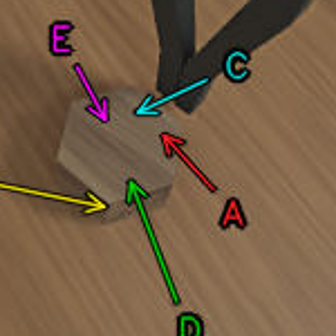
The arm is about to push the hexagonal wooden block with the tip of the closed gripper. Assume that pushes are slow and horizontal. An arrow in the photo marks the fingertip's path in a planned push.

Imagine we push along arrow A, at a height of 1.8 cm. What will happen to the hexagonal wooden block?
It slides, and turns counterclockwise by about 30° (seen from above).
